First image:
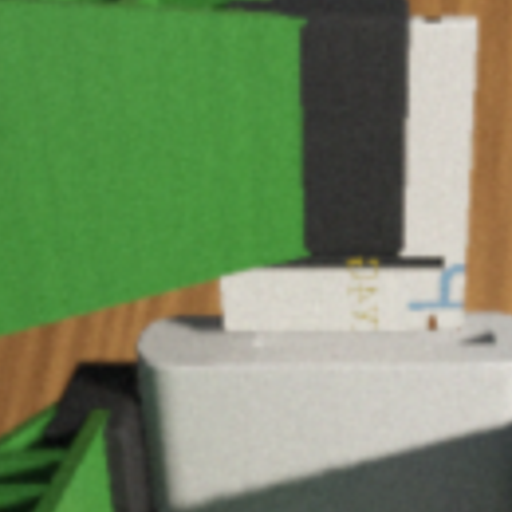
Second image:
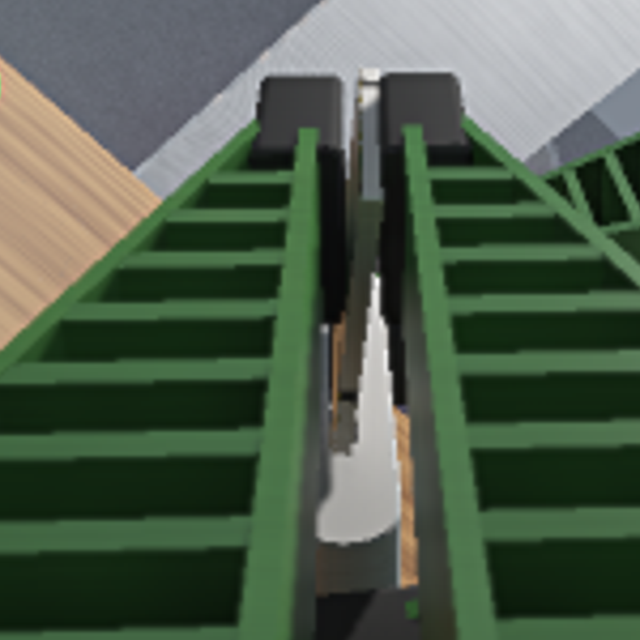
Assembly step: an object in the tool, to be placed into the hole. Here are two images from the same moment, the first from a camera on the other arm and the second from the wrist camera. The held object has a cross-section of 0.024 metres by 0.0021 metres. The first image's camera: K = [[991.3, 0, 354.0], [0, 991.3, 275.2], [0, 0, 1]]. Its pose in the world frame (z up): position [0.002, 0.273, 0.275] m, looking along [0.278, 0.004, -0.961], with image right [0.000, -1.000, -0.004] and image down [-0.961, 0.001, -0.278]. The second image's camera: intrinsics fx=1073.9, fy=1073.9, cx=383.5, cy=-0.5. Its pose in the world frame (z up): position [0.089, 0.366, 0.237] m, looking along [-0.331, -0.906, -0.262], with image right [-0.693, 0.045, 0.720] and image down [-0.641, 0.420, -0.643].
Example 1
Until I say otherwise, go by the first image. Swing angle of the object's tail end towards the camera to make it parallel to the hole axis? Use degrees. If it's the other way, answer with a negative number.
-6

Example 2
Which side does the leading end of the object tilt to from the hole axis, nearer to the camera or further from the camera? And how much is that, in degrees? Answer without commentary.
6° further

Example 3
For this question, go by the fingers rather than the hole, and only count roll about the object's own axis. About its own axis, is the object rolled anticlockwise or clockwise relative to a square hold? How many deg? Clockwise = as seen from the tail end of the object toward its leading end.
0°

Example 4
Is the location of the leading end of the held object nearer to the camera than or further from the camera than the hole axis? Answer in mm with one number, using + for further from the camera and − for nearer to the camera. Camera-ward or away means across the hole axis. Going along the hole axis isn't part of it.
-0.1

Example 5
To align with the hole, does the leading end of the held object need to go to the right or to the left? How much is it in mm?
3.3 mm right
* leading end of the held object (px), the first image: x=343, y=325
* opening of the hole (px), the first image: x=375, y=337
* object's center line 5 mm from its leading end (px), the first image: x=342, y=285
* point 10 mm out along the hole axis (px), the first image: x=376, y=250
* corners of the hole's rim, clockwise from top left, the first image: x=256, y=330, x=492, y=329, x=497, y=343, x=254, y=345
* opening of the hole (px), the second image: x=341, y=358
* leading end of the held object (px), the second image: x=342, y=368
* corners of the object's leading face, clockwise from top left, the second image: x=334, y=295, x=351, y=296, x=351, y=457, x=330, y=456
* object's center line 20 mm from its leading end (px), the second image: x=358, y=224
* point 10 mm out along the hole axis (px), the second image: x=339, y=288
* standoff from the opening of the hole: 1.5 mm
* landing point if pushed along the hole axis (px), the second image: x=342, y=379
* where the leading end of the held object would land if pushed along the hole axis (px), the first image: x=343, y=337
